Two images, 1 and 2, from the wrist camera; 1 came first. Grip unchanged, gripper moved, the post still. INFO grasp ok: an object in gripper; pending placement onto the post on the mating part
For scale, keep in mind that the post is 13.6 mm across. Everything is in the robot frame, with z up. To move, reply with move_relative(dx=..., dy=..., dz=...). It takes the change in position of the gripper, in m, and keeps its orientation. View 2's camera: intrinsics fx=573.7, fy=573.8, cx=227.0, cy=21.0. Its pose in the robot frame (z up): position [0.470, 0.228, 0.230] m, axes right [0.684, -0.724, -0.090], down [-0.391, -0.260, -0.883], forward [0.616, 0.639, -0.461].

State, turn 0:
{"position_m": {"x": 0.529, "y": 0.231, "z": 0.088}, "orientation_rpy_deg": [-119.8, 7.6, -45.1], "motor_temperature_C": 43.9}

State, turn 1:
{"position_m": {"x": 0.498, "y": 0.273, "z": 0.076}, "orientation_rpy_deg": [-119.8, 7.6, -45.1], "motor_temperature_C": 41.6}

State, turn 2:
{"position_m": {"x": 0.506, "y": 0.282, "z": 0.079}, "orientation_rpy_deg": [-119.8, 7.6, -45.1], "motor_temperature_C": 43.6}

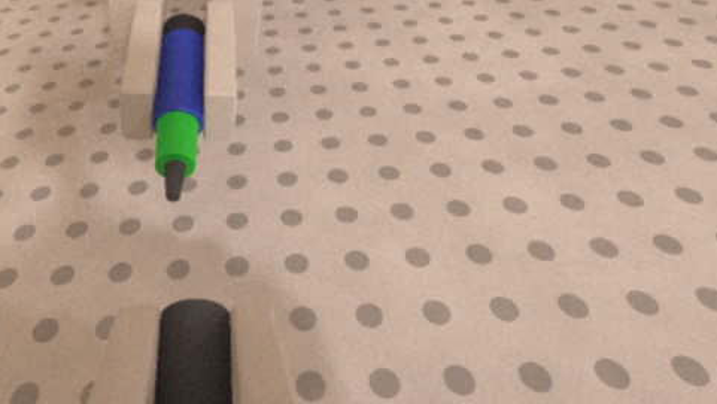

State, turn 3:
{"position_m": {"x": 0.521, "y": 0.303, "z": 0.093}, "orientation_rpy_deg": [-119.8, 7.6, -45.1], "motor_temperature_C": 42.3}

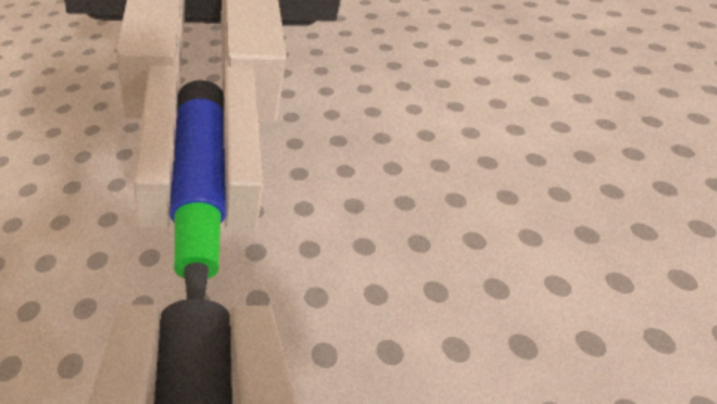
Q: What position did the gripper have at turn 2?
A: {"x": 0.506, "y": 0.282, "z": 0.079}
